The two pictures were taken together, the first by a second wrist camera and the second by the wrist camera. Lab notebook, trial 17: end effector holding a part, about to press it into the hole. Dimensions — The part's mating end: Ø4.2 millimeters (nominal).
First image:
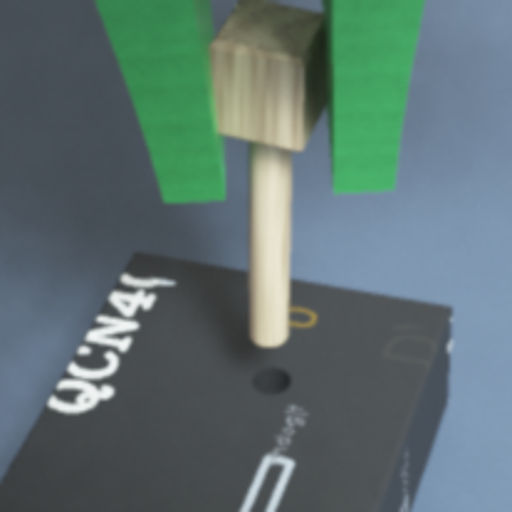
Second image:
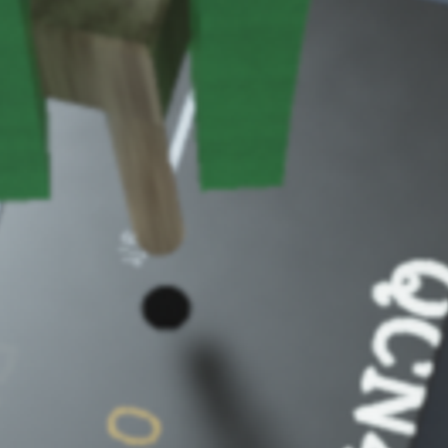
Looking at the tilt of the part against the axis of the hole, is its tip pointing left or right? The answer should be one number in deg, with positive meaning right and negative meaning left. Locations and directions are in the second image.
4
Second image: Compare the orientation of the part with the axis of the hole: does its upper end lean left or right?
left
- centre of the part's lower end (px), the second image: (159, 232)
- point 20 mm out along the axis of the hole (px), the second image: (161, 197)
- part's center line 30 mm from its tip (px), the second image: (114, 28)
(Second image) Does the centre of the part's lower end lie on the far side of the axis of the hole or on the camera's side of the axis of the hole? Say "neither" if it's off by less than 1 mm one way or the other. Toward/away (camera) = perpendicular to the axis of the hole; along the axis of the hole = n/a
far side
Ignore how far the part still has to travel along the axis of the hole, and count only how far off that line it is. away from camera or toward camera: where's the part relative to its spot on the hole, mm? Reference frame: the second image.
away from camera, 2 mm
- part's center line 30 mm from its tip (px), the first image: (271, 84)
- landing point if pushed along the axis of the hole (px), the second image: (162, 282)
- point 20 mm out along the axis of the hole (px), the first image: (258, 240)
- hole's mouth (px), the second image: (166, 308)
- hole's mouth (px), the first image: (271, 381)
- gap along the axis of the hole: 9 mm
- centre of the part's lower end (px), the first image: (268, 333)
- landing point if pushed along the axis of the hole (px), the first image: (274, 395)
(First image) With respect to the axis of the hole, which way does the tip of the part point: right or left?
left
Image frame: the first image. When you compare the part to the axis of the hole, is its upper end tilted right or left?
right
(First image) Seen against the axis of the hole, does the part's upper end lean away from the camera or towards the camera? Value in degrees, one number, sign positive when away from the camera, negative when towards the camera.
0
